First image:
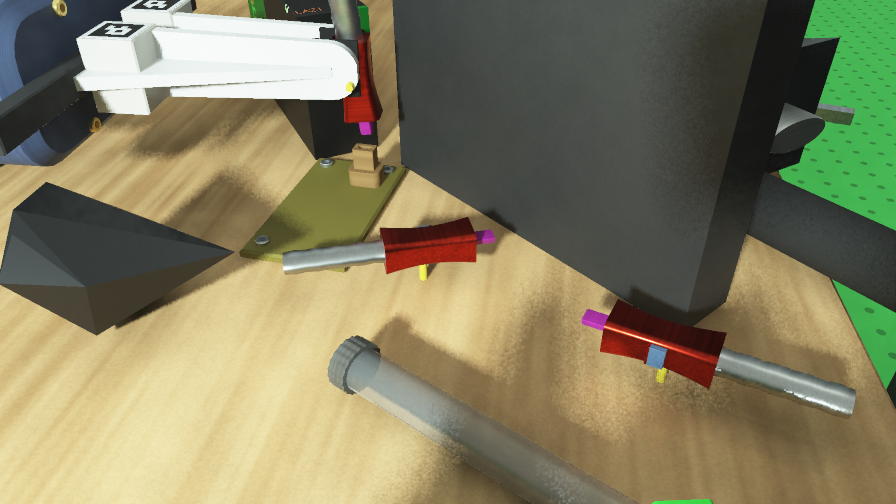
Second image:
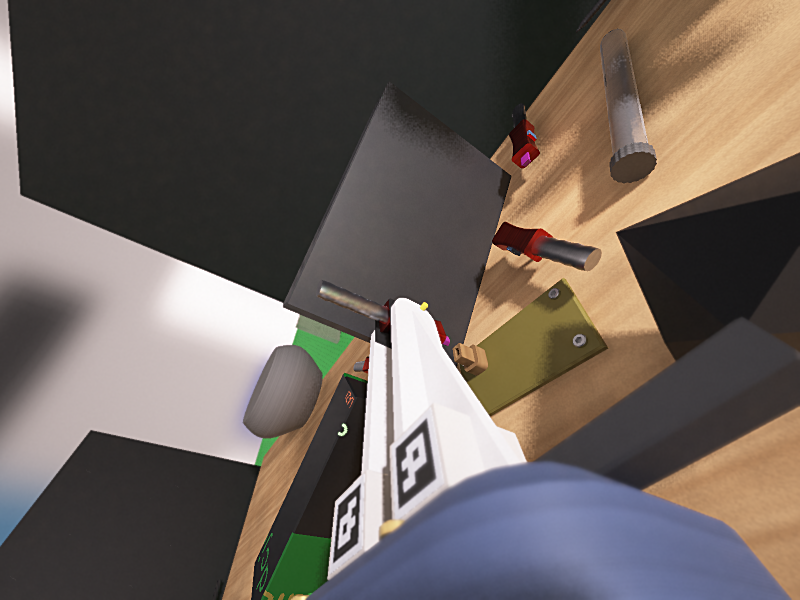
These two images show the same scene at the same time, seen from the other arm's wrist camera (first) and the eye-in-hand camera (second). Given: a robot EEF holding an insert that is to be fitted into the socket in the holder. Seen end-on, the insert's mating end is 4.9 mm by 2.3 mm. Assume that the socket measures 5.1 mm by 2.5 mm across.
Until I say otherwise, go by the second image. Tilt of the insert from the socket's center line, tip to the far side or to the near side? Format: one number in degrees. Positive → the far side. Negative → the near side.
5
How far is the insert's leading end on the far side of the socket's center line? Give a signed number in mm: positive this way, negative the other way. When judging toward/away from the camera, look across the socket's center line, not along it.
0
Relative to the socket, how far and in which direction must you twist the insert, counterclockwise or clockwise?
Twist it 10° clockwise.
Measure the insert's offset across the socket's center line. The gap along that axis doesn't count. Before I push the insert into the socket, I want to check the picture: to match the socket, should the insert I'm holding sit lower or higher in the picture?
lower
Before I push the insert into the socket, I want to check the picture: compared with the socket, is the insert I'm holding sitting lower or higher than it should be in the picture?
higher
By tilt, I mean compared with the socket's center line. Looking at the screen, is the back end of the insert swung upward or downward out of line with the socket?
downward
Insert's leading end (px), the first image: (367, 133)
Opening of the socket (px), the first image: (364, 147)
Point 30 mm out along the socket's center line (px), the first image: (357, 64)
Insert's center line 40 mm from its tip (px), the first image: (345, 16)
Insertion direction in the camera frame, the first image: [0.01, 0.81, 0.58]
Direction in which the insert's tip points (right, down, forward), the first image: [0.10, 0.80, 0.59]
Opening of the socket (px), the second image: (457, 352)
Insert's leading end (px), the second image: (447, 340)
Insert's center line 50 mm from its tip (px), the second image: (347, 299)
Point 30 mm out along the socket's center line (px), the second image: (401, 327)
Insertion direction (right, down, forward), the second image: [0.84, 0.41, 0.36]
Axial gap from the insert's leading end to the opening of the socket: 7 mm
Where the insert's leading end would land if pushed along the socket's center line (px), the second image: (459, 346)
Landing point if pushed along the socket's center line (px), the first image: (368, 150)
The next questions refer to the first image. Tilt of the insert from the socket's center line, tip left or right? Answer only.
Right
